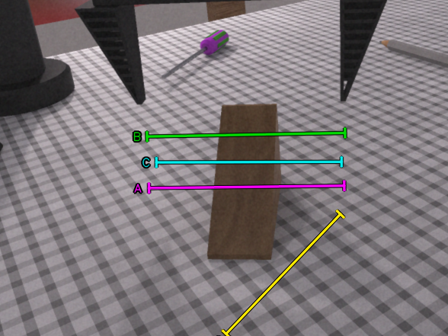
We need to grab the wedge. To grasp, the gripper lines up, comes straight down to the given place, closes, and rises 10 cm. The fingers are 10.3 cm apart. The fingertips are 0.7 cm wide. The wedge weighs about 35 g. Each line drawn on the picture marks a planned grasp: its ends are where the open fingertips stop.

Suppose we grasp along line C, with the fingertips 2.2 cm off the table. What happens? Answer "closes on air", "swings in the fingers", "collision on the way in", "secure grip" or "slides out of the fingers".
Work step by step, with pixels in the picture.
Open fingertips: (156, 162) and (341, 161)
Way in: clear.
The fingers overlap it by 1.9 cm from their tips.
Width at the pads: 3.0 cm
Once gripped, the pads press on it head-on.
Weight: about 35 g
Center of mass: (248, 177), 0.7 cm horizontally from the middle of where it's gripped
The pads can hold that.
Answer: secure grip
